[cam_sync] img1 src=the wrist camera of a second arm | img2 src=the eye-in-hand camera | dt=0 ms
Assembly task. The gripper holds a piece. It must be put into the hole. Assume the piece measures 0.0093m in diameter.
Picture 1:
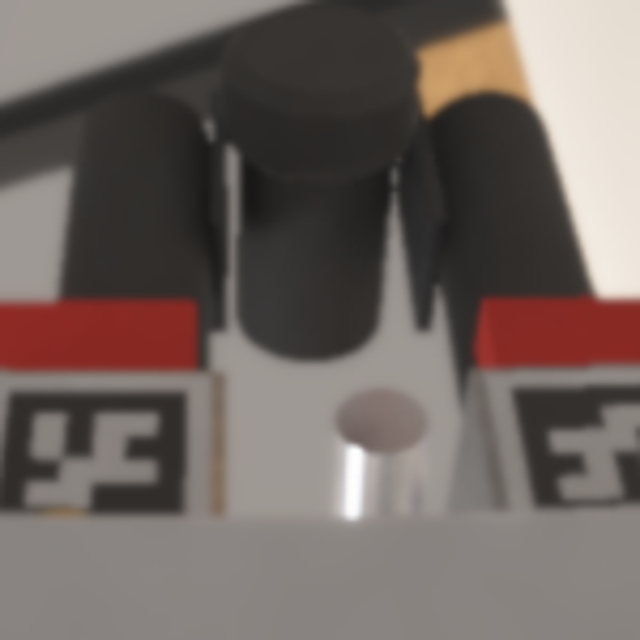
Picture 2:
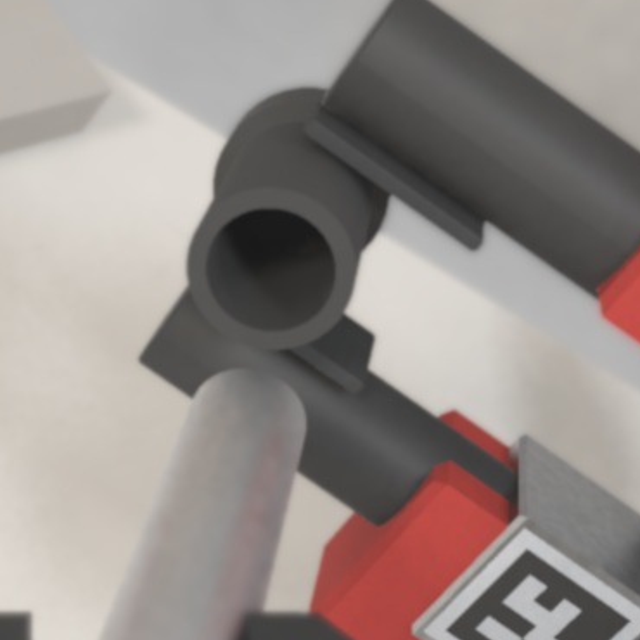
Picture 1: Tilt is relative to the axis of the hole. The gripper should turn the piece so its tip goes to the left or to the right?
So the tip goes to the right.
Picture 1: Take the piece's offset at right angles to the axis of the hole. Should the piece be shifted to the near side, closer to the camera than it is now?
No
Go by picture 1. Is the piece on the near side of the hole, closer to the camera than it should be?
Yes
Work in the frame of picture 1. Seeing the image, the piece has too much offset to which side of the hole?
The right
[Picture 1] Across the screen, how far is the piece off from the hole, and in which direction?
8 mm to the right
